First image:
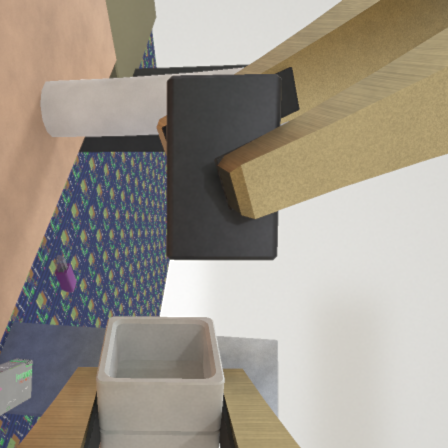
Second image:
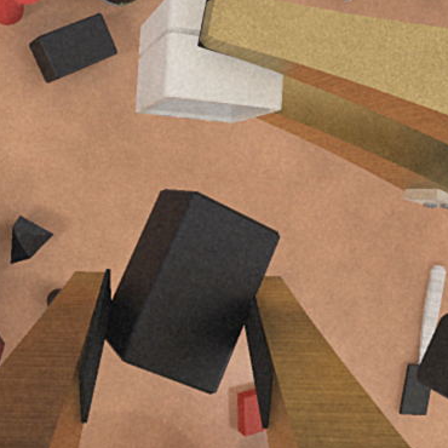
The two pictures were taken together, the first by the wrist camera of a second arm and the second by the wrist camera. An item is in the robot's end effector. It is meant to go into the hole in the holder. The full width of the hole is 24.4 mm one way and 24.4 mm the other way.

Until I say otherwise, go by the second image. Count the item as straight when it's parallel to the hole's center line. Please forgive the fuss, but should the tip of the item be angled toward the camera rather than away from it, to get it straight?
Yes
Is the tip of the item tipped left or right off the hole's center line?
Right
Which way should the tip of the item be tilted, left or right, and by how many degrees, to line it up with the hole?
Left, 20 degrees
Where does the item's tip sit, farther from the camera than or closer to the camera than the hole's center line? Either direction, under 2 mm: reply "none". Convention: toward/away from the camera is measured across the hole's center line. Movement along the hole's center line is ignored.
Closer
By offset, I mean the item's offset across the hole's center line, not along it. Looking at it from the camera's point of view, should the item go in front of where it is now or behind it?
behind
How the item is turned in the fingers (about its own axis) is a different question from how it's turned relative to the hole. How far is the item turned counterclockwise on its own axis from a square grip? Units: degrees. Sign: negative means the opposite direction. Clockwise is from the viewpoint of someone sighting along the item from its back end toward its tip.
-22
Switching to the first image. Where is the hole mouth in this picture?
(160, 345)
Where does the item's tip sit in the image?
(217, 258)
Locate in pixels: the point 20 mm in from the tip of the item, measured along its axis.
(218, 170)
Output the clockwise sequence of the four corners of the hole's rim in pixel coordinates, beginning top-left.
(117, 320), (204, 321), (212, 376), (107, 375)
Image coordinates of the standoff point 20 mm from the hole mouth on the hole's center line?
(161, 275)
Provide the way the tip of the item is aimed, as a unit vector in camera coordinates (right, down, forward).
[0.00, 1.00, 0.09]
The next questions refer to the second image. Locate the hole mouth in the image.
(204, 111)
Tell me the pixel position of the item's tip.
(218, 209)
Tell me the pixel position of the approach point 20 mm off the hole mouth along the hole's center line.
(199, 189)
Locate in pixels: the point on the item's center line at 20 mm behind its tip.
(184, 289)
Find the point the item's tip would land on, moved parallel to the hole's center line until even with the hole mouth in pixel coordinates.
(224, 104)
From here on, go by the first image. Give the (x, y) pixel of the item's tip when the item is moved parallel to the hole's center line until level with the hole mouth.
(211, 346)
